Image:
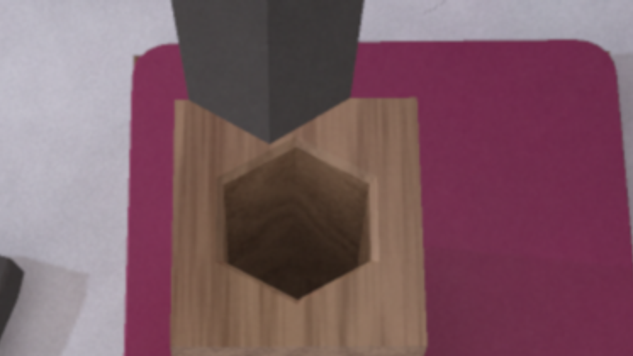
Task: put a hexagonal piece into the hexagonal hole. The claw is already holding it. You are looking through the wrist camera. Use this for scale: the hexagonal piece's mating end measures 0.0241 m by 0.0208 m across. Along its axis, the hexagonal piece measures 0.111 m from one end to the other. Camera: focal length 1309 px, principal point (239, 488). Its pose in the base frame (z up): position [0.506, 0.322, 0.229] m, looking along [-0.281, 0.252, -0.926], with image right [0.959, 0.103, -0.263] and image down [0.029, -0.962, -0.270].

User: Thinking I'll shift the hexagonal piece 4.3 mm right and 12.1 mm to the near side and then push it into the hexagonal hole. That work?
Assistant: No. Tilt the hexagonal piece's rear end 11.7° to the far side, pivoting on its leading end. Then make that move, and push it straight in.
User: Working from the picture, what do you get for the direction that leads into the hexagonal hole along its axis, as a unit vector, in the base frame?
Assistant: [-0.24, -0.03, -0.97]
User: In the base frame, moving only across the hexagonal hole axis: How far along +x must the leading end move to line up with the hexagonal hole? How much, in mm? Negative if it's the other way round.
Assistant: +5.1
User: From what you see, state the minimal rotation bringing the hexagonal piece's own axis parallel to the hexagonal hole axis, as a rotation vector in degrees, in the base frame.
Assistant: [-11, -1, 3]
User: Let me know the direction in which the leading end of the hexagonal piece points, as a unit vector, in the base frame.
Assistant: [-0.25, 0.18, -0.95]
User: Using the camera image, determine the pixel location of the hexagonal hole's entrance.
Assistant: (296, 218)
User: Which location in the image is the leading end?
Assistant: (269, 57)
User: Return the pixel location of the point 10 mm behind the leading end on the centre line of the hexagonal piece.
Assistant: (268, 24)
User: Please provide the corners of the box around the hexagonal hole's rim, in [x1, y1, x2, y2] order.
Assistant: [222, 147, 372, 292]
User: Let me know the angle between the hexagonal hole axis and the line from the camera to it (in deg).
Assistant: 27.9°
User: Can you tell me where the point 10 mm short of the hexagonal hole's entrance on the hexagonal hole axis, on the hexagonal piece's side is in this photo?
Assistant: (298, 183)
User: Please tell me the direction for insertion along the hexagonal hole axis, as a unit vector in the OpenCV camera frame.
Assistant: [0.02, 0.28, 0.96]
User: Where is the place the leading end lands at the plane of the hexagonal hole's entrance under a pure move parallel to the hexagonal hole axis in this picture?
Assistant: (269, 143)
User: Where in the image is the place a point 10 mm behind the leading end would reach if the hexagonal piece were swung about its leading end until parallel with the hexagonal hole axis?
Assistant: (269, 9)
